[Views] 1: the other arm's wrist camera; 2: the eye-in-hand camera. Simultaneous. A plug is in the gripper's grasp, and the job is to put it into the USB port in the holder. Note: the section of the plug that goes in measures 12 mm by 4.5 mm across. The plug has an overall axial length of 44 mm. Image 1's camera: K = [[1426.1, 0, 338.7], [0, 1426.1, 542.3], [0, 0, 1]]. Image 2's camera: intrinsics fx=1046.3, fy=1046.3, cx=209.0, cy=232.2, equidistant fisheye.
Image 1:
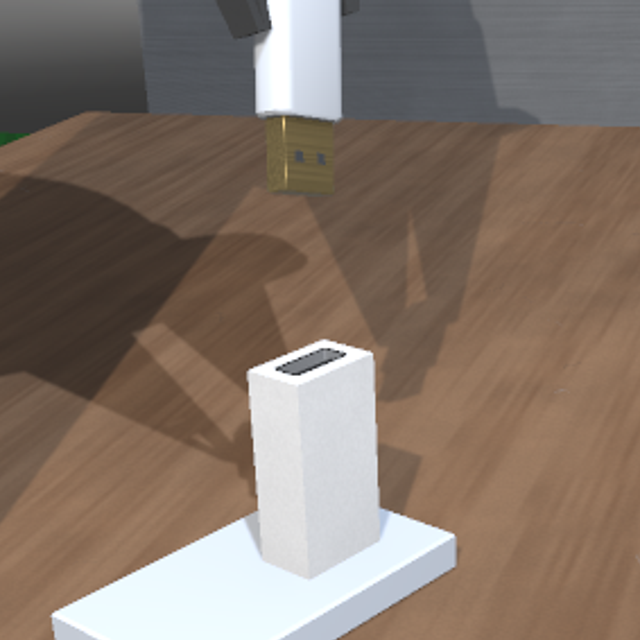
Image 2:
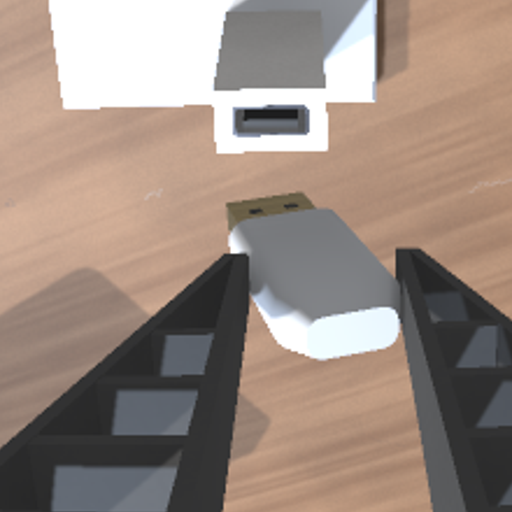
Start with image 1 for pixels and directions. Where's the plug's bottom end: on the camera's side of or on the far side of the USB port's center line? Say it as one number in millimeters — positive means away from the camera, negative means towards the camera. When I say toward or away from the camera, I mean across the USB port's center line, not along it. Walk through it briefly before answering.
Image 1: tip at [301, 193], USB port at [311, 361]
Image 2: tip at [265, 210], USB port at [270, 120]
Let g be the gap along the axis, d the offset away from image 1's camera, and s the offset to the right in image 1
s ≈ 0.0 mm
In image 1 it looks 28.0 mm out along the axis: 0.94 g + 0.35 d = 28.0
In image 2 it looks 13.6 mm out along the axis: 0.45 g - 0.67 d + 0.58 s = 13.6
Solving: g = 29.9 mm, d = -0.2 mm
Final answer: -0.2
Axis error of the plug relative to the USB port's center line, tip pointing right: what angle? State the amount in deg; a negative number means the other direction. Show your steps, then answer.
Tip at [301, 193]
30 mm back along its center line: [297, 7]
If it were straight, that would be at [290, 4]
The difference has a component of 6.9 px right
At about 6.19 px/mm, that's 6.9 / 6.19 = 1.1 mm
Its tail end leans asin(1.1 / 30) = 2° that way, so its tip points left
Final answer: -2
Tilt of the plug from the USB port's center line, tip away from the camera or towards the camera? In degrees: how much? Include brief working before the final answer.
If it were straight, the plug would be seen about 76° from end-on
It's seen about 96° from end-on
Its tail end leans 96 - 76 = 20° away from the camera, so its tip points towards the camera
Final answer: towards, 20°
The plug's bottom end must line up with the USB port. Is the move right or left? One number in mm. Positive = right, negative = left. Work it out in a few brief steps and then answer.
Tip at [301, 193], USB port at [311, 361]
Gap along the axis ≈ 29.9 mm
Pushed straight in, it lands at [310, 361]
Its miss has a component of 0.1 px left
Scale that way ≈ 5.63 px/mm
Offset = 0.1 / 5.63 = 0.0 mm
Final answer: 0.0
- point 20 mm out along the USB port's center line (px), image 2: [267, 178]
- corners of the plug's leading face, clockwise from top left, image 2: [225, 202], [302, 190], [304, 218], [228, 230]
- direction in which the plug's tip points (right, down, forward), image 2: [-0.18, -0.34, 0.92]
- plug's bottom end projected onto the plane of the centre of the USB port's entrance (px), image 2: [270, 120]
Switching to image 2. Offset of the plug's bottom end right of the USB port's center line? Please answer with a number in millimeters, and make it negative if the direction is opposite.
0.0
